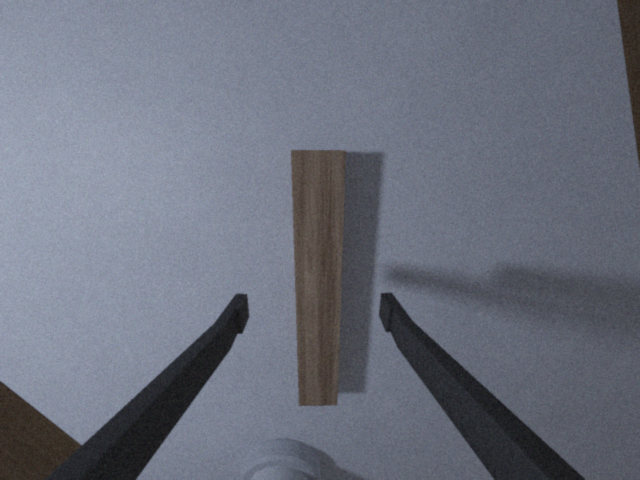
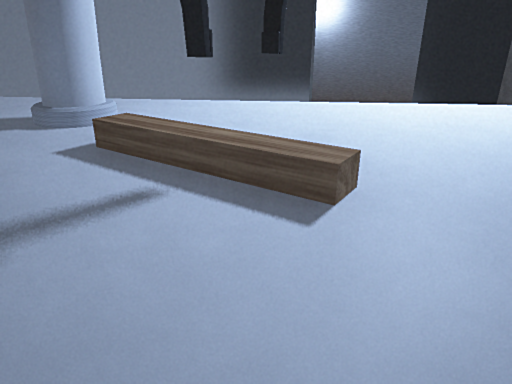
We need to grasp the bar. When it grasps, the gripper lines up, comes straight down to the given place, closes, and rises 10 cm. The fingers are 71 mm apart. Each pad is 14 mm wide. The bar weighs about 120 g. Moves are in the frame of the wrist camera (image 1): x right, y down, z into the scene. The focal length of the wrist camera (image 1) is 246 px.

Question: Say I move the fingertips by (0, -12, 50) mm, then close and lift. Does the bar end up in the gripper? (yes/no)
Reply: no

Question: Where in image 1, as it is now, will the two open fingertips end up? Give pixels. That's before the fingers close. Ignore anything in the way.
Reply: (268, 271) and (363, 270)

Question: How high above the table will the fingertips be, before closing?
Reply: 28 mm
